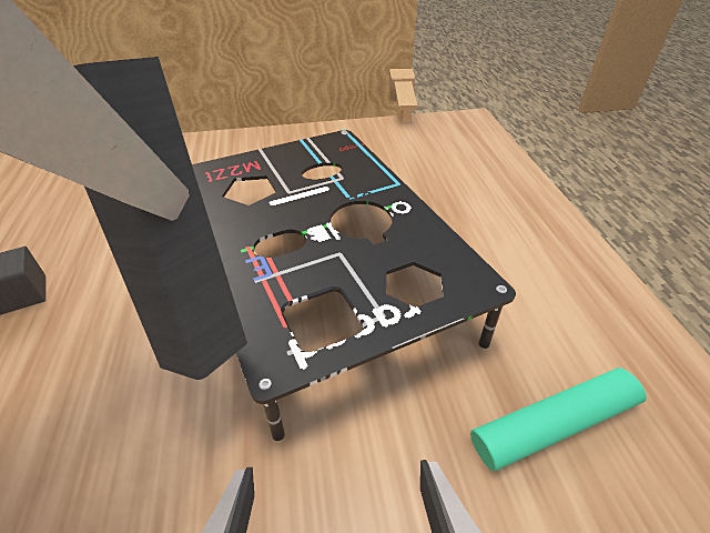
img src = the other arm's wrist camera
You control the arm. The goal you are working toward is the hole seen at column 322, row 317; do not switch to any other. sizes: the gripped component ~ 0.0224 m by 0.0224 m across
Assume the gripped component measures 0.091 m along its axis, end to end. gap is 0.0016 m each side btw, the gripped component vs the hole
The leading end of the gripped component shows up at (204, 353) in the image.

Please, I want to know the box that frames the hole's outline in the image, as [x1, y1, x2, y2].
[279, 285, 366, 353]

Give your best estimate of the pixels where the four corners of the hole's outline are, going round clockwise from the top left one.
(279, 305), (338, 285), (366, 329), (303, 353)

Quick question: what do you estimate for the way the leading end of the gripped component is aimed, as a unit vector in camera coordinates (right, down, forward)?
[0.16, 0.90, 0.41]

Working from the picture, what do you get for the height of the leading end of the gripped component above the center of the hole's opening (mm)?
6.5 mm

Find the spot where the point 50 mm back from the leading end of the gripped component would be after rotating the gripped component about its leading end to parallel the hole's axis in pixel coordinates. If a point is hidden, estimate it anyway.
(159, 241)

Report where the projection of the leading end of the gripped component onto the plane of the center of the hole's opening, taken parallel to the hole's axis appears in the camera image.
(208, 364)

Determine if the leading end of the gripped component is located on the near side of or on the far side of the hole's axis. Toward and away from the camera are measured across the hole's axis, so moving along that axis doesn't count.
Near side

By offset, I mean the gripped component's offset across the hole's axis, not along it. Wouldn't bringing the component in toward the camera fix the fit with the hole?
No

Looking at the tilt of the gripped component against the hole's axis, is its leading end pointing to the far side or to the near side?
Near side

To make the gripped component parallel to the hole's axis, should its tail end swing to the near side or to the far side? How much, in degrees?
Near side, 21°

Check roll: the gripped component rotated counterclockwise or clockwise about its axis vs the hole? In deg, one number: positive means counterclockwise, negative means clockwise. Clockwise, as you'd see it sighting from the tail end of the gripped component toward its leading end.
35

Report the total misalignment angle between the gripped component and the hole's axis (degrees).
21°
